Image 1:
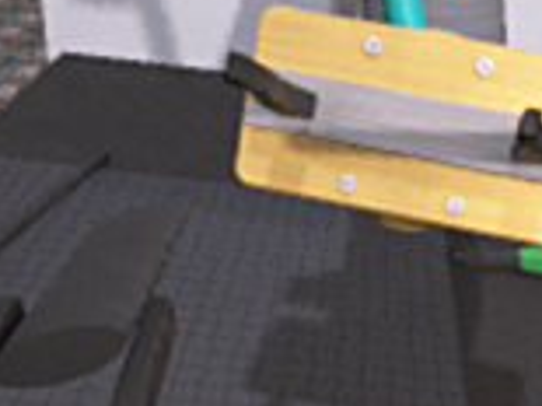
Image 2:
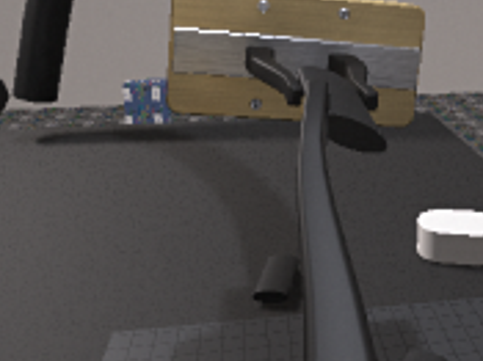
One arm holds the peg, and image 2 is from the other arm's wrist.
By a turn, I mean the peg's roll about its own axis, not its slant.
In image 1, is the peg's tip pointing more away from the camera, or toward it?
Away
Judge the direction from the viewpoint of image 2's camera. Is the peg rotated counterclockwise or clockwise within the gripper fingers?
Clockwise
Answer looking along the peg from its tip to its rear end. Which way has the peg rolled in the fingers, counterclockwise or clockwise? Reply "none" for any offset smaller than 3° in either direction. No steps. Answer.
Clockwise
